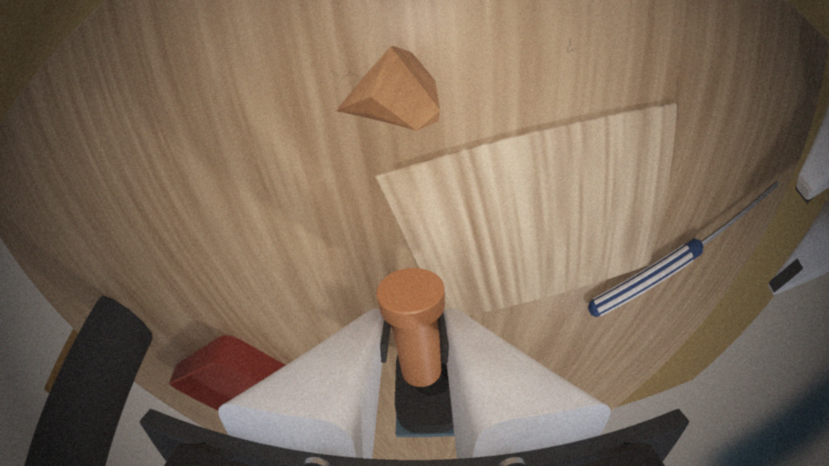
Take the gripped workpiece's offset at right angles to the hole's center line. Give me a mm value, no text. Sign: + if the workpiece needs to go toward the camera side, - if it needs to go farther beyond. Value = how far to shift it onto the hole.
-1.8

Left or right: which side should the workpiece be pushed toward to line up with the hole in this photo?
right

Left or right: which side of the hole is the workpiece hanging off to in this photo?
left

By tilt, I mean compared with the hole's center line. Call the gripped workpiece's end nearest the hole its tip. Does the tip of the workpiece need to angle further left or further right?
Further left

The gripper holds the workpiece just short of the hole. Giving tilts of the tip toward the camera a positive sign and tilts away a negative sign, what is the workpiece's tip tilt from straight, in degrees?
+8.0°

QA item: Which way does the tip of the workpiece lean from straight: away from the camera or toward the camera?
The tip leans 8.0° toward the camera.
